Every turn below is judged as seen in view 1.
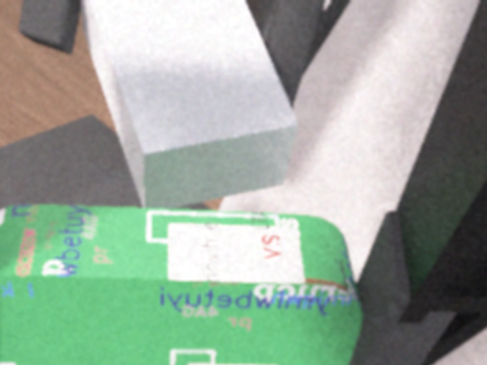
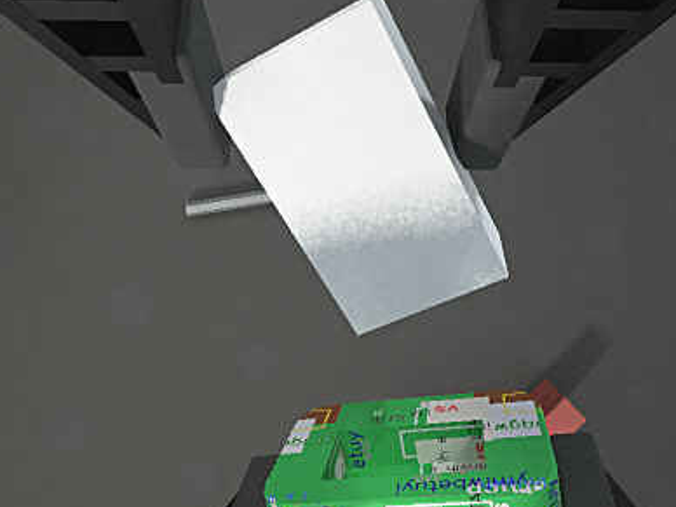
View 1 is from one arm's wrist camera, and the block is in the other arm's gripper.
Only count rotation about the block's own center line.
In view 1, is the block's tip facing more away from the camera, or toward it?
Toward
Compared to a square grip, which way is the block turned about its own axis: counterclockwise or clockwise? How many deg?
9° counterclockwise
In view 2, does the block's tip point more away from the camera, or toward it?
Away
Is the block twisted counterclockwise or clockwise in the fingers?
Counterclockwise
